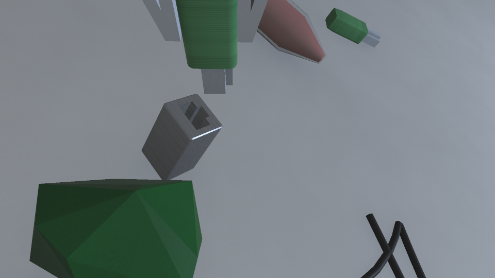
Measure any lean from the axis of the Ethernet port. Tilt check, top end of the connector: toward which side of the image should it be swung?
Right
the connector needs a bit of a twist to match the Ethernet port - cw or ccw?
ccw
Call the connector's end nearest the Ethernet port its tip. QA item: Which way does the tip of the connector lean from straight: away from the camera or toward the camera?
The tip leans 21.9° away from the camera.
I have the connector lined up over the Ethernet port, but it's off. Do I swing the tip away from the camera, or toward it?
Toward the camera.
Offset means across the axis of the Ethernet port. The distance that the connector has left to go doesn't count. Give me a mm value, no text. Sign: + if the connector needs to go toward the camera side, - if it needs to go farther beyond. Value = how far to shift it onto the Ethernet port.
-4
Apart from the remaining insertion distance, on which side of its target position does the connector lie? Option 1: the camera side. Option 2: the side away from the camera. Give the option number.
1
